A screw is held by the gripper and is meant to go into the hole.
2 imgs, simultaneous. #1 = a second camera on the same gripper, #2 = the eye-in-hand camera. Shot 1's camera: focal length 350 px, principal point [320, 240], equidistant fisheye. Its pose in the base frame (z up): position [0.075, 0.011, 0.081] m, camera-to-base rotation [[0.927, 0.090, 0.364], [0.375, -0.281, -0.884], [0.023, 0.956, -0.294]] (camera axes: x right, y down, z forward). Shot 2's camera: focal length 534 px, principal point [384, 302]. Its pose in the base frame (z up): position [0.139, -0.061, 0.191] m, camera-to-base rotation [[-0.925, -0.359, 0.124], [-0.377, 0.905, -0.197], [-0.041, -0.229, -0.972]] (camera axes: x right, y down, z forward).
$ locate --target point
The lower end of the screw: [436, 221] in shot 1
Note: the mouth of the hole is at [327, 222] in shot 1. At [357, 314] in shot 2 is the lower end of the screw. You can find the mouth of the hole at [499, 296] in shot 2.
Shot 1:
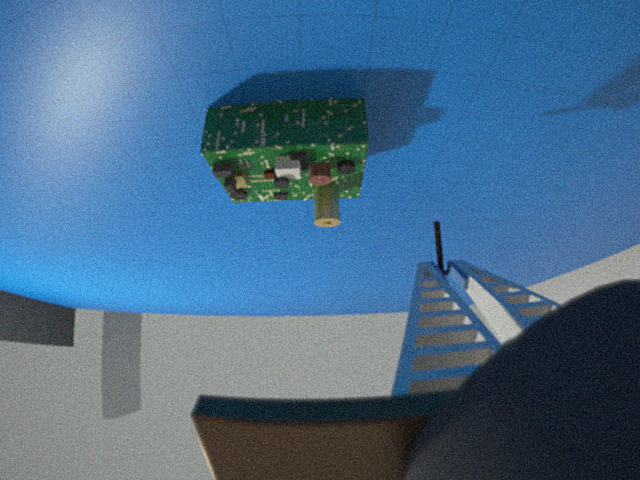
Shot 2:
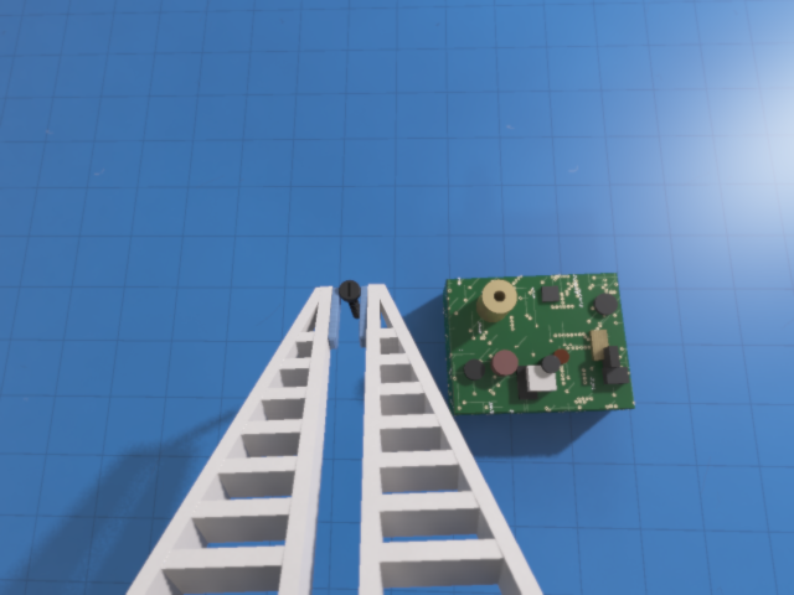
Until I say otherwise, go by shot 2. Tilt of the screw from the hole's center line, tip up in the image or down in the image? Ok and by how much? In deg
Down, 6 deg
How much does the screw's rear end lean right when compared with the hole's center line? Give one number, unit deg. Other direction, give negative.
-1
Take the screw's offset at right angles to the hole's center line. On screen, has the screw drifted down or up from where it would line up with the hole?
Down
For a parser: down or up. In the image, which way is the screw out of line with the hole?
down
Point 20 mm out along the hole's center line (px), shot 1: [328, 273]
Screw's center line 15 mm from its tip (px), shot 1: [440, 259]
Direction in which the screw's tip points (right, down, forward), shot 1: [-0.03, -0.98, 0.20]
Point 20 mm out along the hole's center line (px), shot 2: [512, 278]
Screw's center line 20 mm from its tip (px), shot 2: [349, 291]
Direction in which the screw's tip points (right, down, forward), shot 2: [0.05, 0.33, 0.94]
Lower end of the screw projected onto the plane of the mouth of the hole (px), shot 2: [358, 316]
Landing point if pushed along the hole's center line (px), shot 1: [435, 216]
